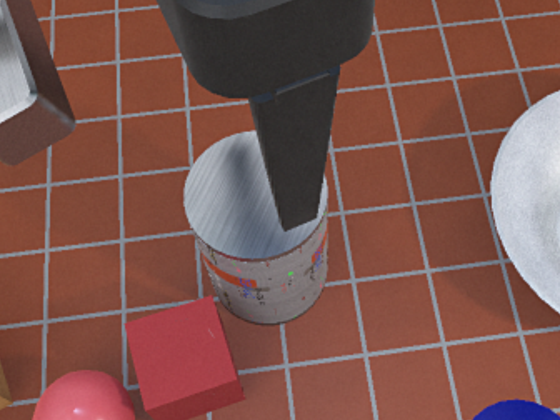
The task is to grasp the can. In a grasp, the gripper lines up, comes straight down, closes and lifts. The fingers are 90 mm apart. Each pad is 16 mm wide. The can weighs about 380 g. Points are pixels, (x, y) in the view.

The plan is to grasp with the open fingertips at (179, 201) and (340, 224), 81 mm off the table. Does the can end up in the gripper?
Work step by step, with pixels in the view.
Way in: clear.
The fingers overlap it by 29 mm from their tips.
Width at the pads: 73 mm
Once gripped, the pads press on it head-on.
Weight: about 380 g
Center of mass: (263, 235), 3 mm horizontally from the middle of where it's gripped
The pads can hold that.
Answer: Yes.
